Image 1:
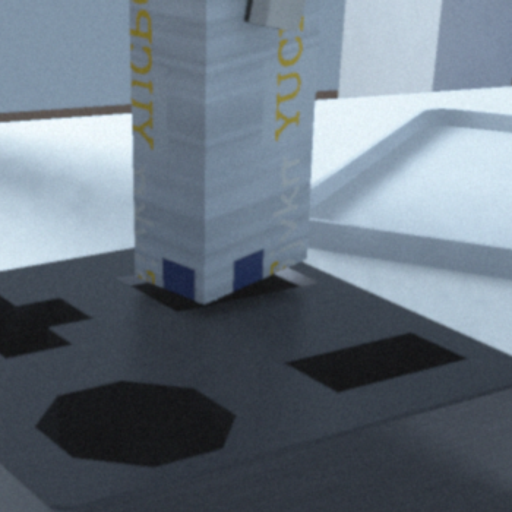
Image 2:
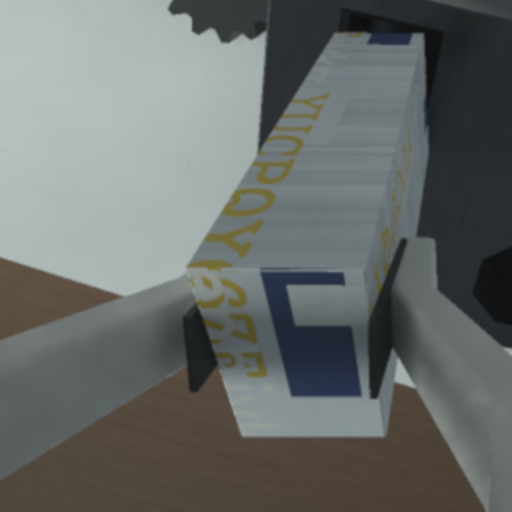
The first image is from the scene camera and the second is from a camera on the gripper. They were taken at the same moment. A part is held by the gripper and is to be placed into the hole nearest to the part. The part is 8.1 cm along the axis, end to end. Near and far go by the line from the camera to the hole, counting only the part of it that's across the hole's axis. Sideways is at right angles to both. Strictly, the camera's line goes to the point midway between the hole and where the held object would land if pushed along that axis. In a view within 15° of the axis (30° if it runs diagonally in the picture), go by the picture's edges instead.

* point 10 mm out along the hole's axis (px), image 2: (373, 104)
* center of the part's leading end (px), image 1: (222, 268)
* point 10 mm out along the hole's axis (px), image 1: (219, 241)
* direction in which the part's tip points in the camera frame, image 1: [0.02, 0.86, 0.51]
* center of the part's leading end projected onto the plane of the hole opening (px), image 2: (387, 90)
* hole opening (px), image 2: (381, 89)
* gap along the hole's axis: 3.5 mm
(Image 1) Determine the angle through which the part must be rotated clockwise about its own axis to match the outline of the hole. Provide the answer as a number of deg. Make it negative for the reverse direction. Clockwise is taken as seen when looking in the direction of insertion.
12
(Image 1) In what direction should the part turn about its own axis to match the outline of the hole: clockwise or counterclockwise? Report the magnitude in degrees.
clockwise, 12 degrees
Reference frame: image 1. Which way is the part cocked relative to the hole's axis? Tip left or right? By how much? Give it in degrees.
right, 1 degree
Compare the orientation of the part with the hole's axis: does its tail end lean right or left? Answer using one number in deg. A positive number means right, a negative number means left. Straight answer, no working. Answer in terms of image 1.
-1
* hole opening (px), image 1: (217, 280)
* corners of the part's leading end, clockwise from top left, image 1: (135, 277), (238, 235), (307, 259), (204, 304)
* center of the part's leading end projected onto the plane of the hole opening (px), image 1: (221, 282)
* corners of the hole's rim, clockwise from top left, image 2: (347, 15), (436, 36), (411, 155), (330, 137)
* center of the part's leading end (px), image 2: (384, 95)
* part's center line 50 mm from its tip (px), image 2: (344, 217)
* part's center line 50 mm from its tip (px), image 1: (225, 62)
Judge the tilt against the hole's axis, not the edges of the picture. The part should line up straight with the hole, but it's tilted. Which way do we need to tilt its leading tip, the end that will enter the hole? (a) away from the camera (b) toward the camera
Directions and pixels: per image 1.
b
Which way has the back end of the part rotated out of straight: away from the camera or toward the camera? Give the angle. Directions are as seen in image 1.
Toward the camera, 5°
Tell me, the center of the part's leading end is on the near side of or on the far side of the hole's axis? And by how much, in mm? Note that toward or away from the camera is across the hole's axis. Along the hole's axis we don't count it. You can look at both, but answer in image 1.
near side, 1.3 mm
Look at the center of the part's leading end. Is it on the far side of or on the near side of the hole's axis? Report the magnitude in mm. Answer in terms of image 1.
near side, 1.3 mm
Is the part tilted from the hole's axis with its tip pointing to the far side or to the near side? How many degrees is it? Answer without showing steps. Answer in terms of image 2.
near side, 3 degrees
